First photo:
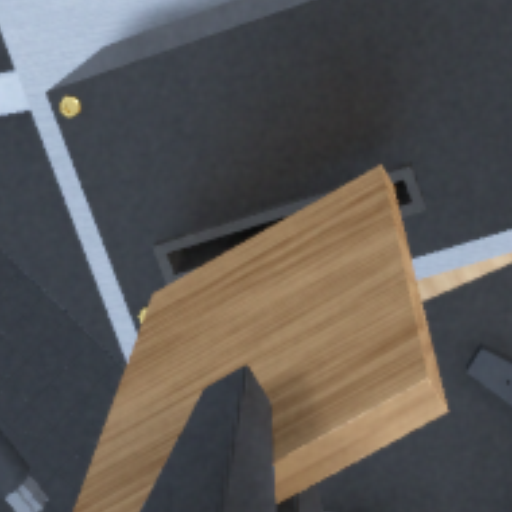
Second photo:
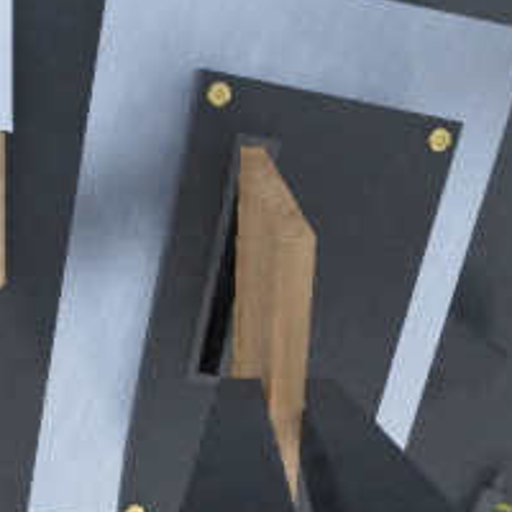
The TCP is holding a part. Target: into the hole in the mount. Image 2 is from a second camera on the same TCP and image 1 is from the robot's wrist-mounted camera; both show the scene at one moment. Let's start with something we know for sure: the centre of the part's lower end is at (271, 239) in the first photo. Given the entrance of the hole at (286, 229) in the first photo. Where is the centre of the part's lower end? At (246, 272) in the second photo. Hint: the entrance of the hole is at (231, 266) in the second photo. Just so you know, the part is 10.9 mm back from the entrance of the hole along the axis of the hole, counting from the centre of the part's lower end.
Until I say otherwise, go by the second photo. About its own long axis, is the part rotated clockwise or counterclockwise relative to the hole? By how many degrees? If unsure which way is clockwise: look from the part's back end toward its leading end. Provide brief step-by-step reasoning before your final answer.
Across its leading end, its midline runs from (235, 272) to (257, 272)
Matched to the hole, that would run from (236, 270) to (257, 274)
So it's rolled about 10° counterclockwise
So: counterclockwise, 10°
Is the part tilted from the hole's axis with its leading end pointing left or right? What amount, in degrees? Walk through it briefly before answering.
Leading end at (246, 272)
50 mm back along its center line: (265, 345)
If it were straight, that would be at (269, 328)
The difference has a component of 3.4 px left
At about 4.85 px/mm, that's 3.4 / 4.85 = 0.7 mm
Its back end leans asin(0.7 / 50) = 1° that way, so its leading end points right
So: right, 1°
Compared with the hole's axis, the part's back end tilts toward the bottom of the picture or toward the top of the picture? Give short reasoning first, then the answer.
Leading end at (246, 272)
50 mm back along its center line: (265, 345)
If it were straight, that would be at (269, 328)
The difference has a component of 17.8 px toward the bottom of the picture
At about 4.63 px/mm, that's 17.8 / 4.63 = 3.8 mm
Its back end leans asin(3.8 / 50) = 4° that way, so its leading end points toward the top of the picture
So: down
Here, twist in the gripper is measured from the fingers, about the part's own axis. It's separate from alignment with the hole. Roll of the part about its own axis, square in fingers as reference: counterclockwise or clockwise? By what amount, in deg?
clockwise, 1°
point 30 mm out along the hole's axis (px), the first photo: (272, 291)
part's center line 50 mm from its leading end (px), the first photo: (258, 360)
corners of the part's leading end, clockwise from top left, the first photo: (152, 293), (381, 164), (393, 184), (164, 313)
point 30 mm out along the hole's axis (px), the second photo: (240, 293)
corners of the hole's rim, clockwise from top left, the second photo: (245, 145), (268, 149), (217, 376), (196, 372)
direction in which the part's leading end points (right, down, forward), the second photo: [0.00, -0.40, 0.92]
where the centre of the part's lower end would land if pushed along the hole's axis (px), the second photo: (243, 263)
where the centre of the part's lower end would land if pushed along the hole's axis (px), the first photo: (277, 219)
